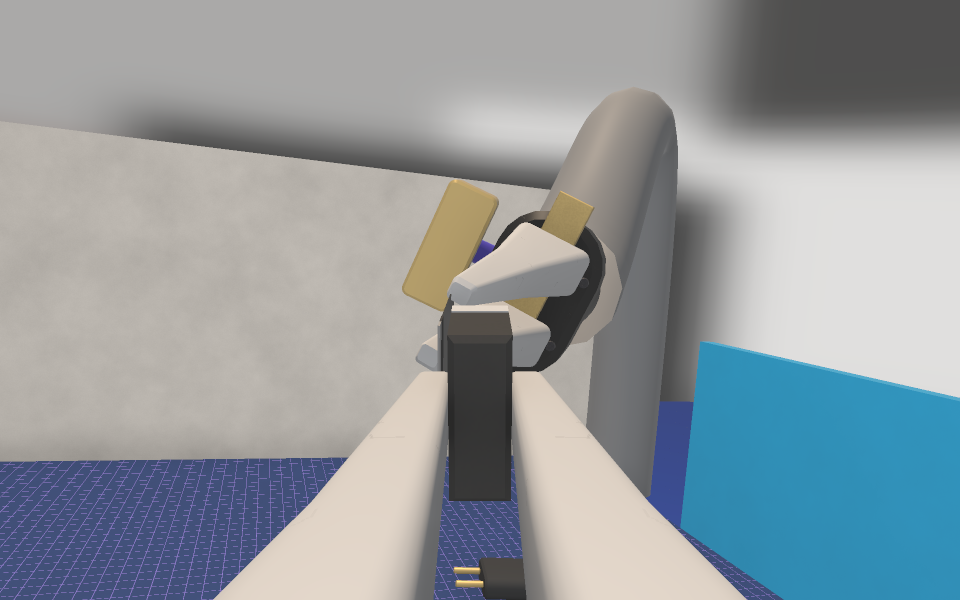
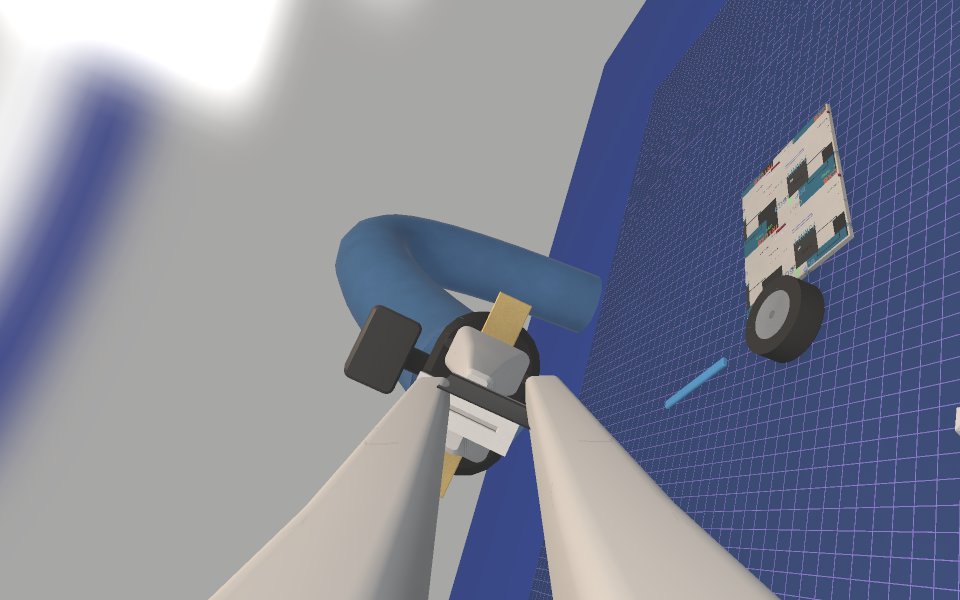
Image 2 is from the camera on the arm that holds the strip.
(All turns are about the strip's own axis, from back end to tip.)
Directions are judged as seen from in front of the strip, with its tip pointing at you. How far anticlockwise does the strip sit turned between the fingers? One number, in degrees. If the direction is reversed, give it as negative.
24.8

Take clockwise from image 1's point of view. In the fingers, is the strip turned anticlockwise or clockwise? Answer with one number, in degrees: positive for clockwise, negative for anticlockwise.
-24.8

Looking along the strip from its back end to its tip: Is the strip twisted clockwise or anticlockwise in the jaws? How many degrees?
clockwise, 24.8 deg
